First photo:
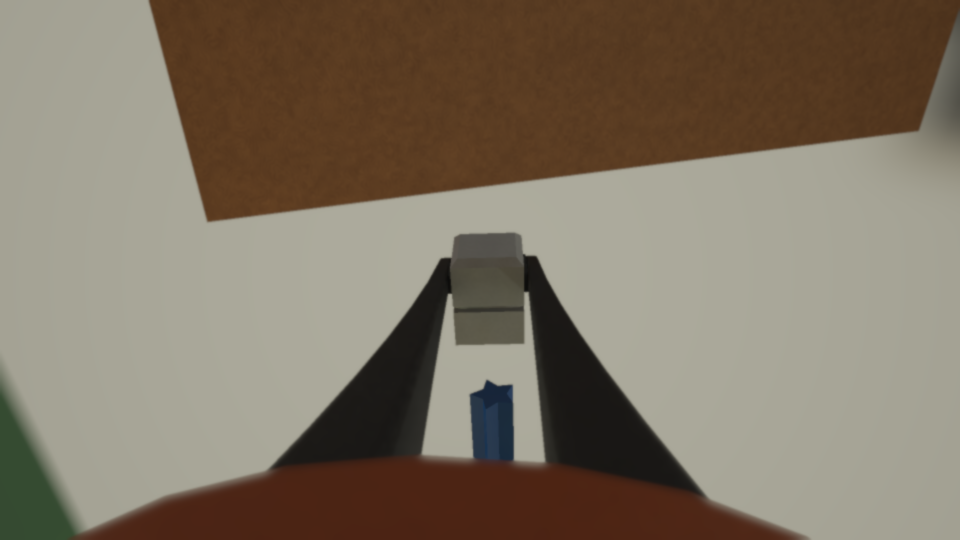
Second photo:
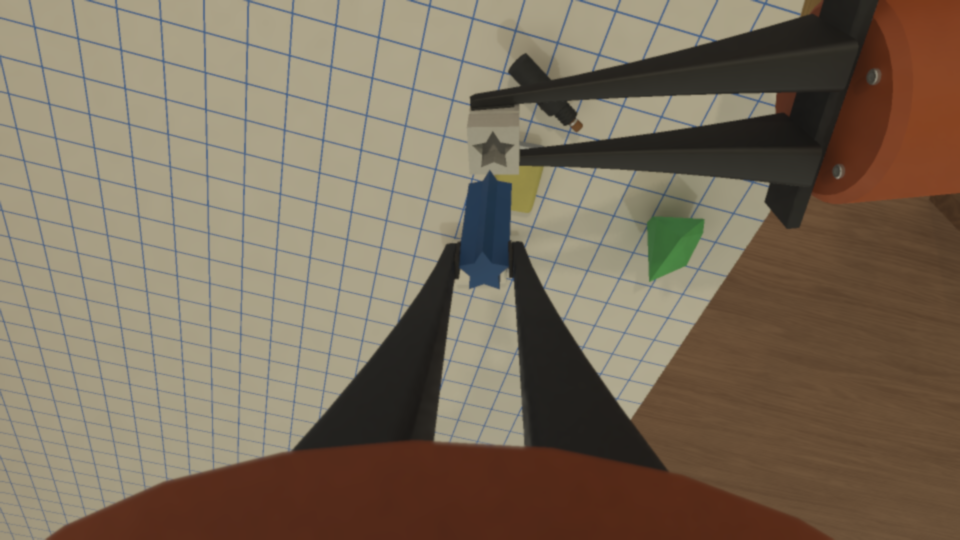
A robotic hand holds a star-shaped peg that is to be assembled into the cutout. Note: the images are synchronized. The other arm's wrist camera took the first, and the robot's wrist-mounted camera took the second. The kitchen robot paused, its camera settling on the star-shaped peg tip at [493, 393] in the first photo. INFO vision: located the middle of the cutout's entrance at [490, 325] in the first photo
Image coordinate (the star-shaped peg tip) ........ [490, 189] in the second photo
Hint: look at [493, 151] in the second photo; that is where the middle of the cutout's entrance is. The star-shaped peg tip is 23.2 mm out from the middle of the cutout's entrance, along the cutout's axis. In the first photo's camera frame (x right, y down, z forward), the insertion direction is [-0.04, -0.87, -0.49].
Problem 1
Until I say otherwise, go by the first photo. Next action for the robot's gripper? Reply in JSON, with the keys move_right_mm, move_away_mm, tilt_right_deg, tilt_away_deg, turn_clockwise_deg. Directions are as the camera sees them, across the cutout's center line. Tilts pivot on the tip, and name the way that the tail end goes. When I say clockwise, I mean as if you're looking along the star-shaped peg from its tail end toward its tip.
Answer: {"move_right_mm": -0.2, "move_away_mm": 0.0, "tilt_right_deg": 0, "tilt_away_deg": 0, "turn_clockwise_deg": 0}
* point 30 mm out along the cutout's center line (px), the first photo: [493, 412]
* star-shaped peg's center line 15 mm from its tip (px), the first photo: [494, 433]
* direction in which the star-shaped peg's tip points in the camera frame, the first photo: [-0.04, -0.87, -0.49]
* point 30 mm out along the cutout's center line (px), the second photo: [489, 201]
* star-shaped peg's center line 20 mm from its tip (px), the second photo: [487, 227]
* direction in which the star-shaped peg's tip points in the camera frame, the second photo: [0.06, -0.63, 0.77]
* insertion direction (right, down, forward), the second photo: [0.06, -0.64, 0.77]
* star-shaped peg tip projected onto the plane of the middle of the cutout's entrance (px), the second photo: [493, 151]
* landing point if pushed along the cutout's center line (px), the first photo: [490, 325]
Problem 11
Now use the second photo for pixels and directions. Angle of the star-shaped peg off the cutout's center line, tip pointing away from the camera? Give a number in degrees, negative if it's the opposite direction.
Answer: 0
